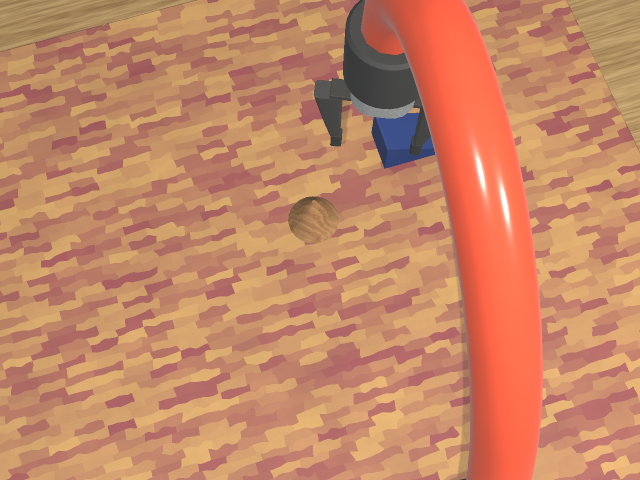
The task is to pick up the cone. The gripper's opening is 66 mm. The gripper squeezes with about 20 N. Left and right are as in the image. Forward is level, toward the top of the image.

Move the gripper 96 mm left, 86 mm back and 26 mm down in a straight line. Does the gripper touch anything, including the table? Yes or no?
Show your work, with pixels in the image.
Path of the gripper's tip: (375, 146) to (275, 239)
Height above the table: 92 mm to 67 mm
Nothing is in the way.
Answer: No
